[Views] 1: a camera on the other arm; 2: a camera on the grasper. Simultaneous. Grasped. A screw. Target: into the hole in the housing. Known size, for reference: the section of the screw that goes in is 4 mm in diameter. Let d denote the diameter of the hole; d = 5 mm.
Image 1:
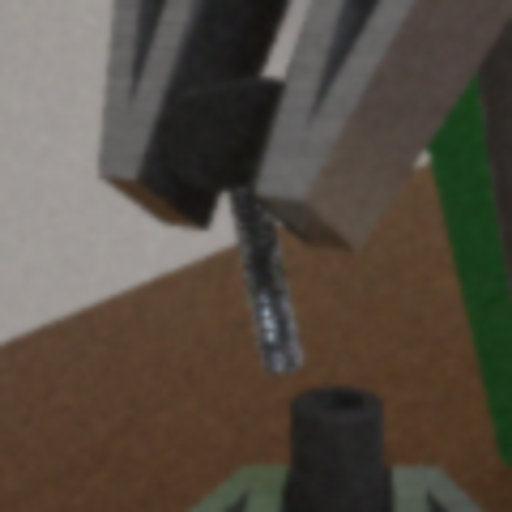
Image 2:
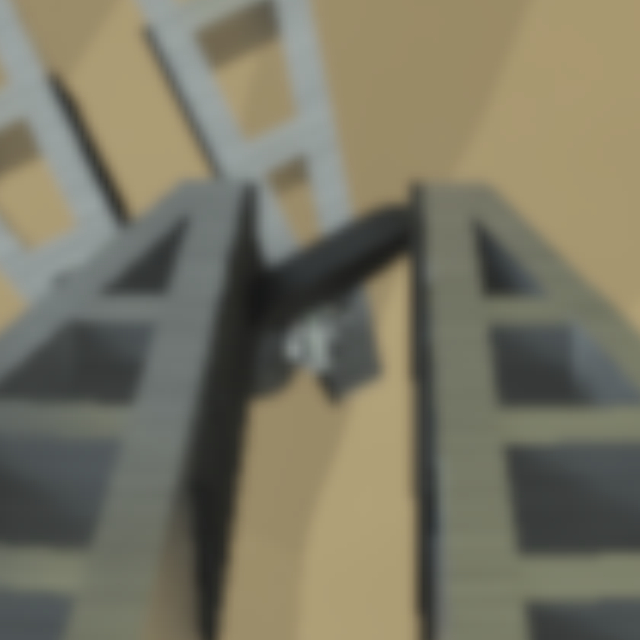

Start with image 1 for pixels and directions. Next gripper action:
Tilt the screw's rear end 9° right and 6° to the far side, pivoting on its tip. Shift the screw 5.0 mm right and 4.8 mm to the near side. Then push it straight in.
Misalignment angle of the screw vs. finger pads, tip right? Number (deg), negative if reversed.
5
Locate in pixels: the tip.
(283, 366)
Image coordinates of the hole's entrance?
(336, 400)
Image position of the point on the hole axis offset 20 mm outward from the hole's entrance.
(334, 188)
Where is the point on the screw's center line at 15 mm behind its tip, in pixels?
(254, 220)
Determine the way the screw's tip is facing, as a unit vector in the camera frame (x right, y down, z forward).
[0.15, 0.94, 0.31]
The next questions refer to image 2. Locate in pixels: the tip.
(313, 348)
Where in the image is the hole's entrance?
(232, 331)
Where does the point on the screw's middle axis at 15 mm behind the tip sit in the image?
(323, 299)
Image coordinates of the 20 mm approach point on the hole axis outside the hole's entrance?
(211, 308)
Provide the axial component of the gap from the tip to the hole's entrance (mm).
1.8
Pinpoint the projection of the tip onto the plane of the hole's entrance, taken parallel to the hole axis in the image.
(313, 350)
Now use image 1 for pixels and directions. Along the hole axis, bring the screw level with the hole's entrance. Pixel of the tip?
(283, 384)
